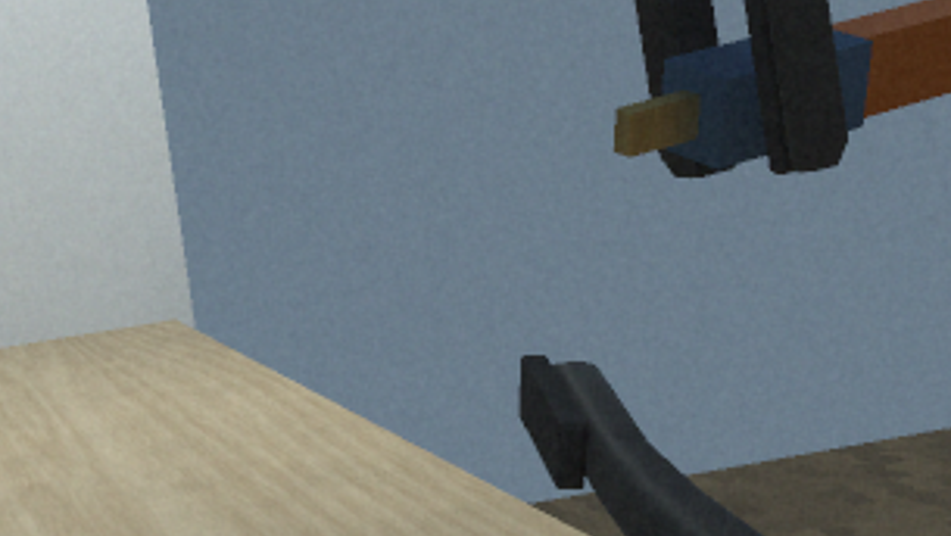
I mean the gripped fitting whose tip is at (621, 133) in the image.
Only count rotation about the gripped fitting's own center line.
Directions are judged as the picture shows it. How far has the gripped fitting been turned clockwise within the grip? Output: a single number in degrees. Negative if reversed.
19
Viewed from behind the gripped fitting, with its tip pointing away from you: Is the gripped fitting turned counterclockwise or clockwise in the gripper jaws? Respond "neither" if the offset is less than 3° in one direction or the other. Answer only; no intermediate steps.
Counterclockwise
